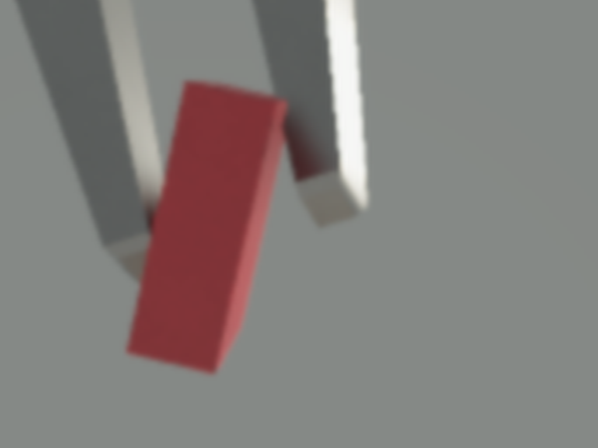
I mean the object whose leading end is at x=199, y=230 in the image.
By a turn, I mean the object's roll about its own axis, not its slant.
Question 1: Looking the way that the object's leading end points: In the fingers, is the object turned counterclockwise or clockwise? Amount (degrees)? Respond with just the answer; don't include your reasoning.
Counterclockwise, 31.2°
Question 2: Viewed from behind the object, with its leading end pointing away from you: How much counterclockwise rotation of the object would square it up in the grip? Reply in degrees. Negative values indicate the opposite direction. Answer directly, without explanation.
-31.2
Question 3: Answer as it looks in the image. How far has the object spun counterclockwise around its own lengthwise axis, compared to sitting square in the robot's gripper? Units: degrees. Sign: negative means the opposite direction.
-31.2
